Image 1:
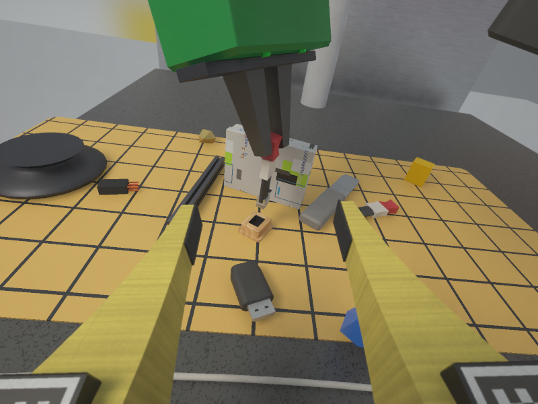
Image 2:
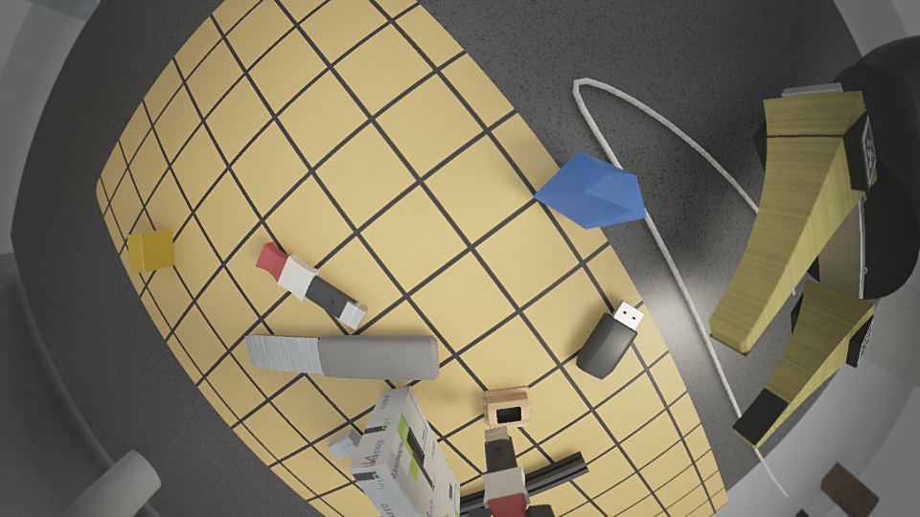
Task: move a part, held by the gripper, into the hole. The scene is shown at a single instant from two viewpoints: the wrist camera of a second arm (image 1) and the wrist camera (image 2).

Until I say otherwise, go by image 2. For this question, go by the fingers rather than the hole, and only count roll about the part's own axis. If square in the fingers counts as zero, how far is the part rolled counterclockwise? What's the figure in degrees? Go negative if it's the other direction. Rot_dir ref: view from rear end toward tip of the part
+15
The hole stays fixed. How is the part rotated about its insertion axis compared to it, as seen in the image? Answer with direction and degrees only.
counterclockwise 8 degrees
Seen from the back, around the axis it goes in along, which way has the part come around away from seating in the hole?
Counterclockwise
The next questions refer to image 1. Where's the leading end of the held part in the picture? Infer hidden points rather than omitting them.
[262, 204]
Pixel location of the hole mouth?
[256, 220]
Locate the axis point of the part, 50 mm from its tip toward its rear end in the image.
[271, 146]
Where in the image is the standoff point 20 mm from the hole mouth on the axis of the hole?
[259, 200]
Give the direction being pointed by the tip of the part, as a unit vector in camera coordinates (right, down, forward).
[-0.14, 0.77, 0.62]
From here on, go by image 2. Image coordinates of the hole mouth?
[509, 415]
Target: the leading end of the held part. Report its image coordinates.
[496, 433]
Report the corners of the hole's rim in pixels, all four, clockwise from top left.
[496, 409], [520, 406], [521, 420], [497, 423]
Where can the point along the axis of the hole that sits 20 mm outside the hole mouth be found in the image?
[514, 441]
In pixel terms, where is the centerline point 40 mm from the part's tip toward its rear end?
[506, 497]
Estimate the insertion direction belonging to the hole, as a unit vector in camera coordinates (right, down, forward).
[0.01, -0.16, 0.99]
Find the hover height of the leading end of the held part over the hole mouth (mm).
11.6 mm
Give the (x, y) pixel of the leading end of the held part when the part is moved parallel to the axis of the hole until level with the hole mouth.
[494, 418]
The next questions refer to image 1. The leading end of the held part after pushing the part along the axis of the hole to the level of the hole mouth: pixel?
[260, 215]
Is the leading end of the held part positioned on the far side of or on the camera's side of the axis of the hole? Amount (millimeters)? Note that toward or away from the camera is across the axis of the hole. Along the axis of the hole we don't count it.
Far side, 6.5 mm
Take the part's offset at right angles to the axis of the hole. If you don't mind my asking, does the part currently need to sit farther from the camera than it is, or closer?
closer
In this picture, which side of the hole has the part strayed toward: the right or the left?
It has strayed toward the right.
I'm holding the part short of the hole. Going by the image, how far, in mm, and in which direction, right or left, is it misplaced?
2.3 mm, right
